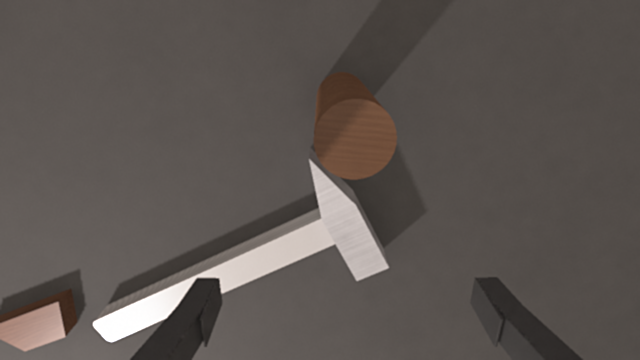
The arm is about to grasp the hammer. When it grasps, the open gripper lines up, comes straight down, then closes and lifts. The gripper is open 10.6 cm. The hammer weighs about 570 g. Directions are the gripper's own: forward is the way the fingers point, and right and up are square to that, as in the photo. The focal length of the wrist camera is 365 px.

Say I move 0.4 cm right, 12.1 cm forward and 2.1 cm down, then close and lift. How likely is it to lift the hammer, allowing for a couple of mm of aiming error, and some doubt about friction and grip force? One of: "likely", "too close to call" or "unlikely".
likely
